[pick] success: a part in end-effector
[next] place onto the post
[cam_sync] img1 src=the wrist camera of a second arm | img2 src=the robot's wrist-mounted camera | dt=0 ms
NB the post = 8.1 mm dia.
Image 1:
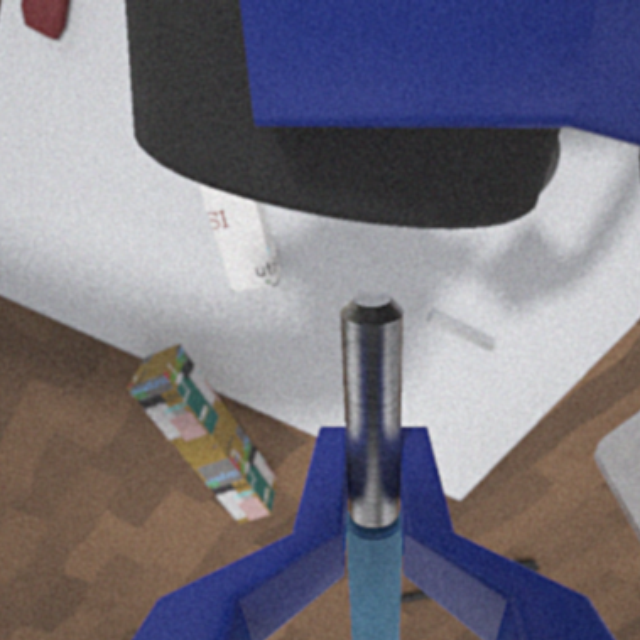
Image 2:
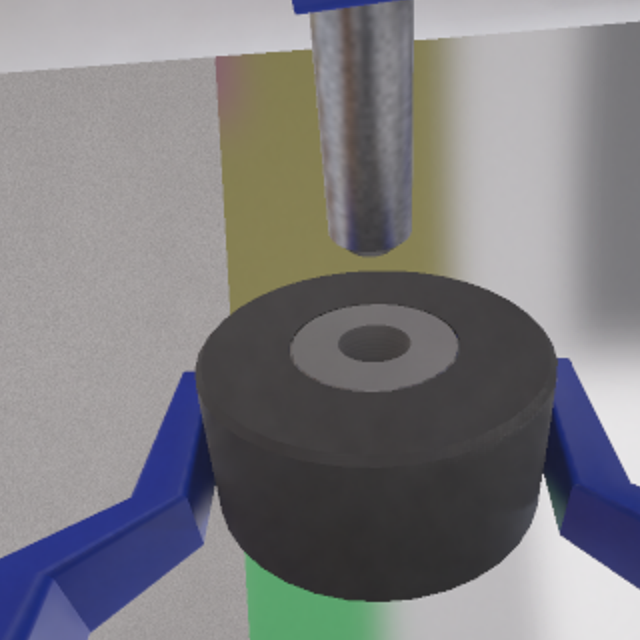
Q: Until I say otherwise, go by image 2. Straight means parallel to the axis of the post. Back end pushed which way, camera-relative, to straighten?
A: Away from the camera.

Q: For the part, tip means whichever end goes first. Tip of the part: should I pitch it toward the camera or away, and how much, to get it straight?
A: Toward, 10°

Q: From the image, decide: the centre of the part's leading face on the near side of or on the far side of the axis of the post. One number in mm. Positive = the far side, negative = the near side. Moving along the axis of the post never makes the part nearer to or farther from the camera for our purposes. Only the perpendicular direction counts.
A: +2.9

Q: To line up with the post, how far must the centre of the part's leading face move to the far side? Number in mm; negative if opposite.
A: -2.9
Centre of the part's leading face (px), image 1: (343, 166)
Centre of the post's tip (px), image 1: (371, 298)
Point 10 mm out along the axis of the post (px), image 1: (371, 217)
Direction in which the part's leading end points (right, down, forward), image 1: [-0.16, 0.82, 0.55]
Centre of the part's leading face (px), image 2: (374, 342)
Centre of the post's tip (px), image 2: (370, 243)
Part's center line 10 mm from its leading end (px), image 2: (376, 410)
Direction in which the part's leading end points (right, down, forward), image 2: [-0.04, -0.84, -0.54]
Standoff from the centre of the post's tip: 15.4 mm
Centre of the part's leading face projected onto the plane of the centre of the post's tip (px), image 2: (369, 228)
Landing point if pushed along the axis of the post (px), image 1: (348, 298)
